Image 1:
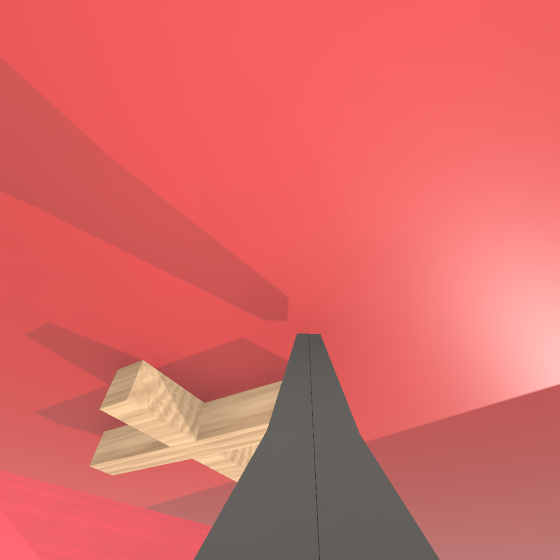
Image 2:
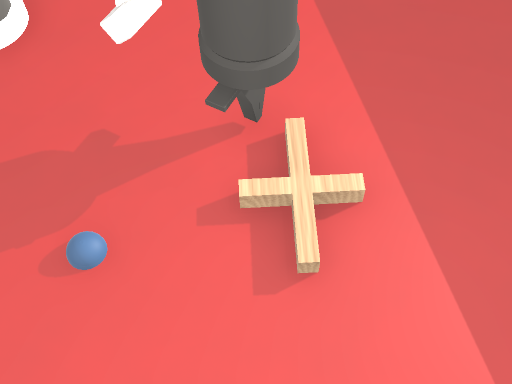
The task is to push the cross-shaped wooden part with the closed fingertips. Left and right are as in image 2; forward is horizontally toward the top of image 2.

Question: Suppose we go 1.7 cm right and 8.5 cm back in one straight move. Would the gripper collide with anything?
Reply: Yes.
